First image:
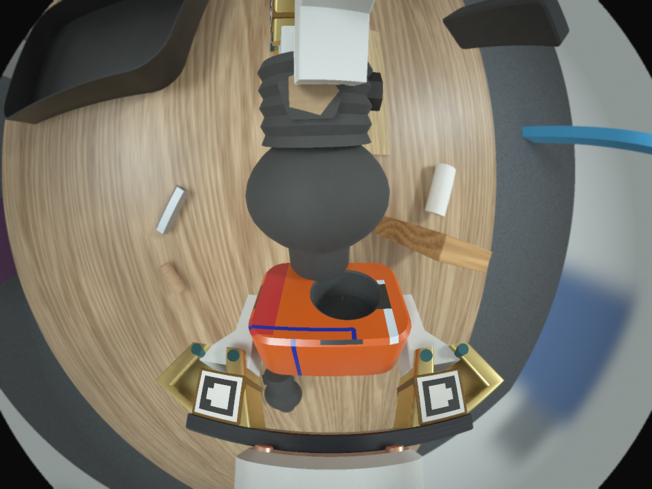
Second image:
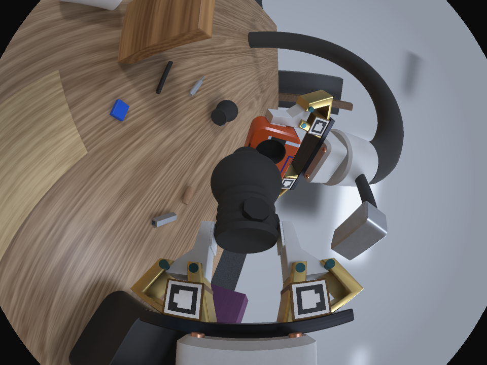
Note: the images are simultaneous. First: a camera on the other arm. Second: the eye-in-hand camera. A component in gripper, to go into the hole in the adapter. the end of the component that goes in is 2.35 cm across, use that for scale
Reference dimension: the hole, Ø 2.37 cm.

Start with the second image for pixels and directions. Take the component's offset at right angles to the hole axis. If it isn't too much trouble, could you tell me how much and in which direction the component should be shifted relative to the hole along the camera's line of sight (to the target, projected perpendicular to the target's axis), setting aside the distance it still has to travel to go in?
3.0 mm toward the camera

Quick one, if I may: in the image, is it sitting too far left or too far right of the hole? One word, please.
left

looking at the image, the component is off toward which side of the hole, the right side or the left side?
the left side
